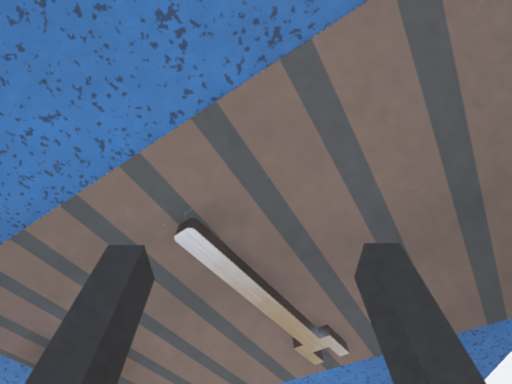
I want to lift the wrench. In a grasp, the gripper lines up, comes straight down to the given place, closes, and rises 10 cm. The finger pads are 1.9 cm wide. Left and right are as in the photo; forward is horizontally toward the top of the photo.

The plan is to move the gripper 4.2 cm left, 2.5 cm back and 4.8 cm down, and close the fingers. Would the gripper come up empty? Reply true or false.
true

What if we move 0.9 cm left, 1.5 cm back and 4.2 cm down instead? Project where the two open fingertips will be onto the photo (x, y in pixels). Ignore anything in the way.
[163, 220] and [311, 219]

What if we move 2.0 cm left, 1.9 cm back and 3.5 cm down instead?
[141, 235] and [293, 234]
